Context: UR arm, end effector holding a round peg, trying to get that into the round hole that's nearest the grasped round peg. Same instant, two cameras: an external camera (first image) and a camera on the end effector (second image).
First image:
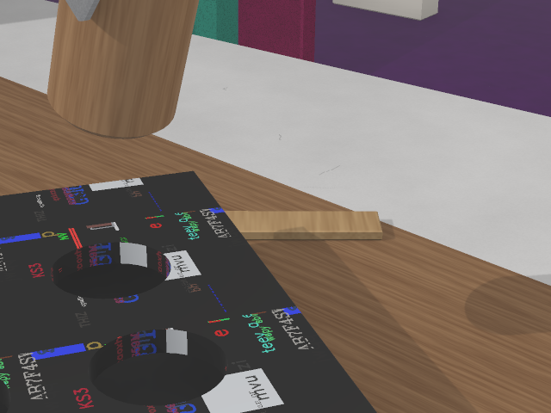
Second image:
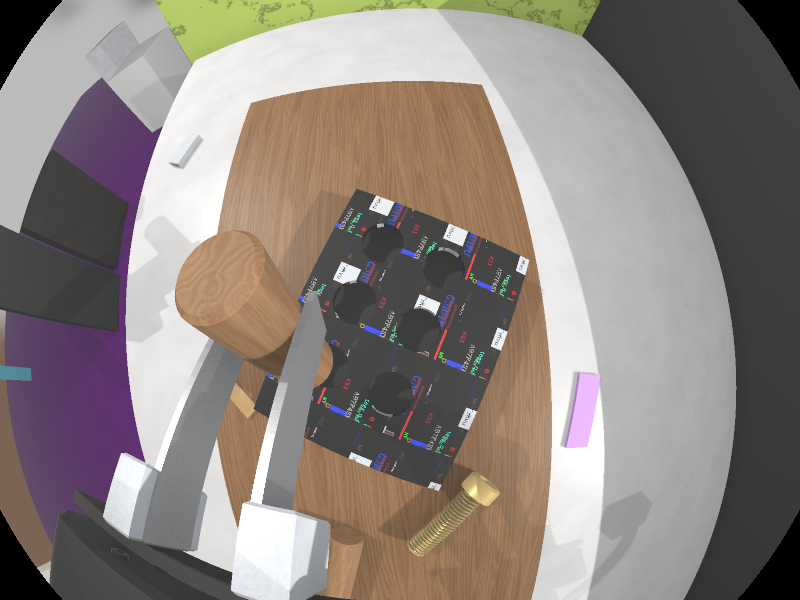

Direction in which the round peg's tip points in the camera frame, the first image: [-0.23, 0.78, 0.58]
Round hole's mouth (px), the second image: (326, 365)

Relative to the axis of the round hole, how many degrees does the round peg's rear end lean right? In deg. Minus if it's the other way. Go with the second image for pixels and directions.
-1.1
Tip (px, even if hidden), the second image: (306, 362)

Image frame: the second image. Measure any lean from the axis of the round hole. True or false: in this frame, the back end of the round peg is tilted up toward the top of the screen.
True

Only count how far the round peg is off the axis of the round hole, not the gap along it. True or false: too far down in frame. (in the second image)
False

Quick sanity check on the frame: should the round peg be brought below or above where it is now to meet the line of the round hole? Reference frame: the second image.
Below
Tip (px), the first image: (111, 106)
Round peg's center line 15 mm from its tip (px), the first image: (119, 54)
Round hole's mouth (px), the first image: (110, 269)
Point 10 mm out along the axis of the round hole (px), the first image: (109, 235)
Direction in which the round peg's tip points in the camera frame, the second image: [0.00, 0.46, 0.89]
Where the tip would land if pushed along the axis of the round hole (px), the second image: (326, 360)
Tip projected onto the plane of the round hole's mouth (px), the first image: (119, 274)
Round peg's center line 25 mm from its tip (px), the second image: (290, 347)

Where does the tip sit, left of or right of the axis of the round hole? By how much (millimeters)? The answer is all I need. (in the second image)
0 mm
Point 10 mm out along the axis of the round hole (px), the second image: (322, 366)
